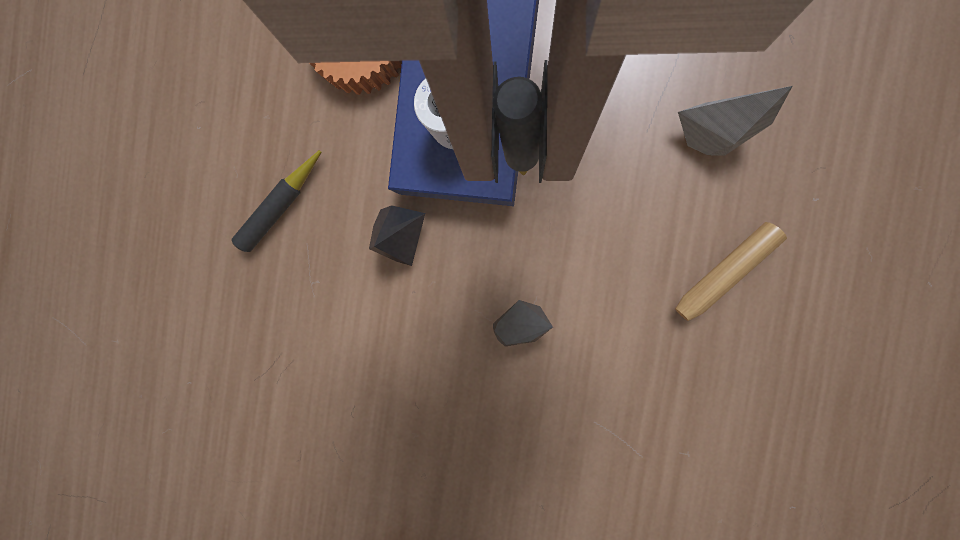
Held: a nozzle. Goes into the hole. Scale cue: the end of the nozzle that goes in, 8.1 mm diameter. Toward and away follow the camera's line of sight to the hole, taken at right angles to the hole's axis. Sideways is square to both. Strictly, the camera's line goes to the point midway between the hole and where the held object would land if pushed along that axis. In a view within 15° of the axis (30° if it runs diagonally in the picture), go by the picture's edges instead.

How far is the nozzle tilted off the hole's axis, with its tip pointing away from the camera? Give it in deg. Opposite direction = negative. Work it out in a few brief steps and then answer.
If it were straight, the nozzle would be seen about 12° from end-on
It's seen about 14° from end-on
Its top leans 14 - 12 = 2° farther from the camera, so its tip points closer to the camera
So: -2
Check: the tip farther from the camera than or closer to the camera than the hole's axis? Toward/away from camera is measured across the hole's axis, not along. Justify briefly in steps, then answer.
Tip at (523, 172), hole at (442, 101)
Gap along the axis ≈ 3.4 mm
Pushed straight in, it lands at (523, 174)
Its miss has a component of 102.7 px closer to the camera
Scale that way ≈ 2.77 px/mm
Offset = 102.7 / 2.77 = 37.1 mm
So: Closer
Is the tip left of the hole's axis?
No
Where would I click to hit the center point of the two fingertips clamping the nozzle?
(519, 142)
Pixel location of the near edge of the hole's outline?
(449, 115)
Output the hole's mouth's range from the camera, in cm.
16.7 cm
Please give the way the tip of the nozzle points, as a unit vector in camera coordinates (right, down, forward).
[0.12, 0.03, 0.99]
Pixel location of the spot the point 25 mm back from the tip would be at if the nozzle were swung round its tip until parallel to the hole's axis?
(520, 155)
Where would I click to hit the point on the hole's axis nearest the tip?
(440, 97)
